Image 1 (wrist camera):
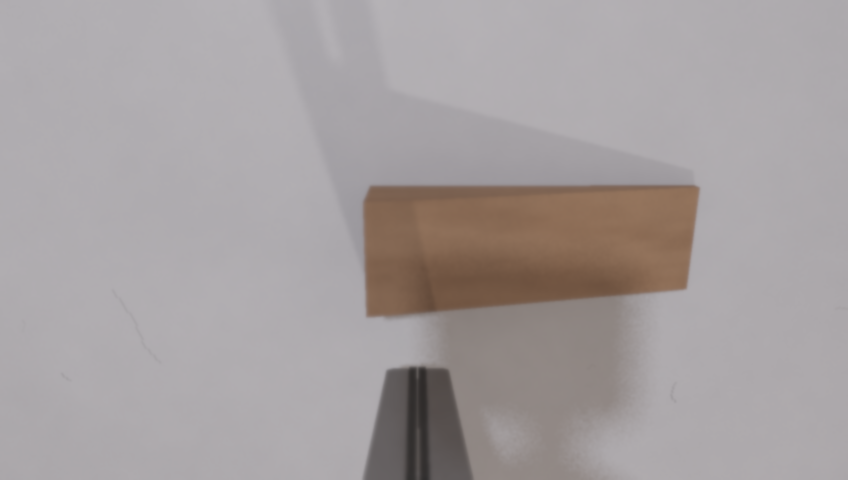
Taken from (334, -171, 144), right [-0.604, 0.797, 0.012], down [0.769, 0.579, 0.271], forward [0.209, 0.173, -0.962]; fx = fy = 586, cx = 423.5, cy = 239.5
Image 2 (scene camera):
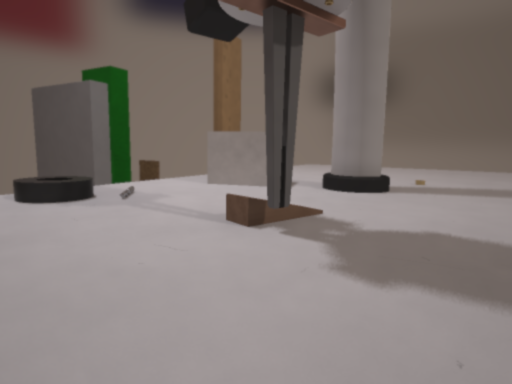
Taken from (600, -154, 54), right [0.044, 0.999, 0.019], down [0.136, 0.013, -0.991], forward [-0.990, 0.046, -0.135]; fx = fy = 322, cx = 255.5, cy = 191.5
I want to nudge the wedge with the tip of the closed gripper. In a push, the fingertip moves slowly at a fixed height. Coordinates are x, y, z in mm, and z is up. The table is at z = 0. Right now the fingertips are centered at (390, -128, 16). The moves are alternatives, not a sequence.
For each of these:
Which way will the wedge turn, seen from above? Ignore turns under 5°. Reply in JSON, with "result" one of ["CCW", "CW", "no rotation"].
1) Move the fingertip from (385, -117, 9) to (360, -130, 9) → {"result": "no rotation"}
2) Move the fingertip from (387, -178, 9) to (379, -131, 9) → {"result": "CCW"}
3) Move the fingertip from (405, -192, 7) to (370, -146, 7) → {"result": "no rotation"}
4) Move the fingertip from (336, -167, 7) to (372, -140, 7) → {"result": "CCW"}
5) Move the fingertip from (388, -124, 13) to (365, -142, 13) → {"result": "CW"}
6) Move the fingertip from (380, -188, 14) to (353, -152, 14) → {"result": "CW"}
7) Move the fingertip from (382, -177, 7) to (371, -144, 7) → {"result": "CCW"}
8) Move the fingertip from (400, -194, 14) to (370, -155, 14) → {"result": "no rotation"}
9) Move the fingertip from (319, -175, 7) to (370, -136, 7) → {"result": "CCW"}
